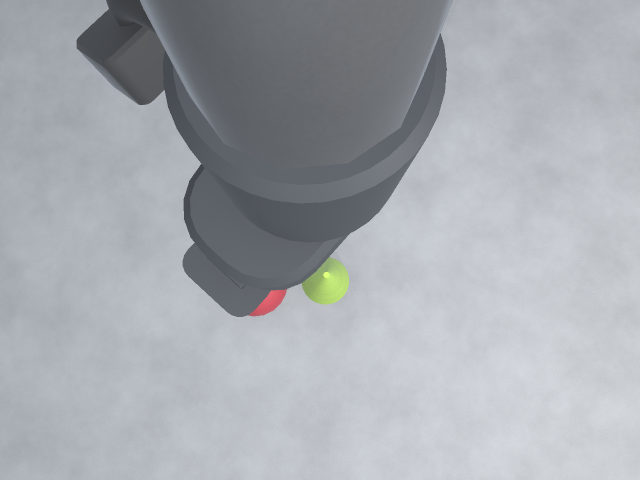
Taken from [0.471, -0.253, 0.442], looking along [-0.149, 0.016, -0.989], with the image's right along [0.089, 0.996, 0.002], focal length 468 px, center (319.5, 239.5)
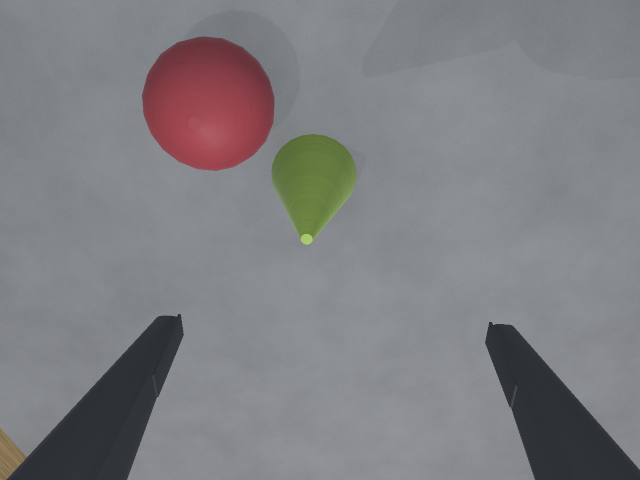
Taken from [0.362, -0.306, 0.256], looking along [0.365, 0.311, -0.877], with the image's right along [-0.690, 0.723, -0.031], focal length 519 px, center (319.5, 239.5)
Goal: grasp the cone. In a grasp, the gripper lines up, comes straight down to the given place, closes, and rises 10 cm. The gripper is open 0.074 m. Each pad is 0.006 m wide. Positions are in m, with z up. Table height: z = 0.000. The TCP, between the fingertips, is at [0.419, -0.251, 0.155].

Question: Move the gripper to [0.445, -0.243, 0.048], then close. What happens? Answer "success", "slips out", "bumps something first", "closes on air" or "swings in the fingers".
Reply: success

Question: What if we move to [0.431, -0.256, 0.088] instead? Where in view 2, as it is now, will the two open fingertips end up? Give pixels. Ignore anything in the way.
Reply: [201, 220] and [404, 224]

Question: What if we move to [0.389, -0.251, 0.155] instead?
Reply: [261, 248] and [596, 256]
